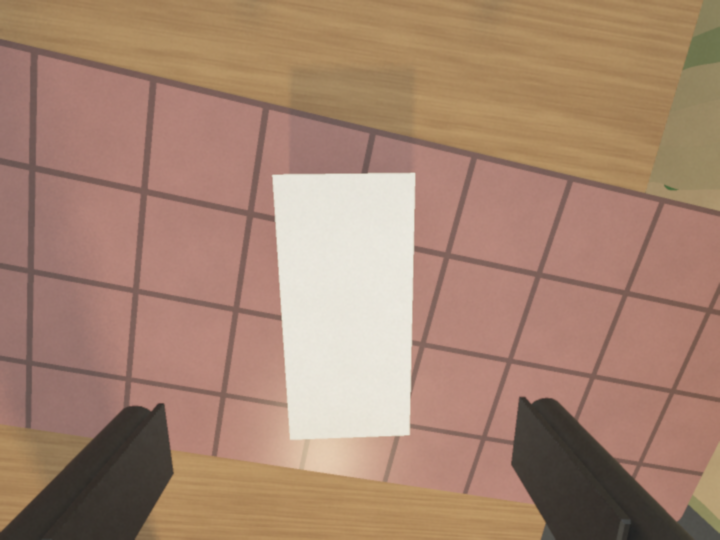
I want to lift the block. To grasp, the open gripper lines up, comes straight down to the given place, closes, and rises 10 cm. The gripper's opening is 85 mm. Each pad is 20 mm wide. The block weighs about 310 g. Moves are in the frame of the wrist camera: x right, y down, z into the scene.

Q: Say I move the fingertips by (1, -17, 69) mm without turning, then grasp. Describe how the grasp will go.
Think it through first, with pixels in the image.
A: Open fingertips: (257, 325) and (450, 324)
Their height above the table: 52 mm
Way in: clear.
Between the pads: nothing. They close 6 mm short of it.
Answer: The fingers miss it, and close on air.

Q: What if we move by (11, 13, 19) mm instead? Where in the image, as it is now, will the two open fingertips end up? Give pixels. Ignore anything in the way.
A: (241, 450) and (523, 443)

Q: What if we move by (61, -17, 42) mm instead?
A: (401, 335) and (630, 332)

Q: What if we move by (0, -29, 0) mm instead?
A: (170, 320) and (514, 316)

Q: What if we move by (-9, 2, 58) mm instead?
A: (224, 375) and (433, 371)

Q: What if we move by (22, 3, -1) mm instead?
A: (259, 451) and (604, 443)

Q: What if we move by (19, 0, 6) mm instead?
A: (257, 427) and (575, 420)
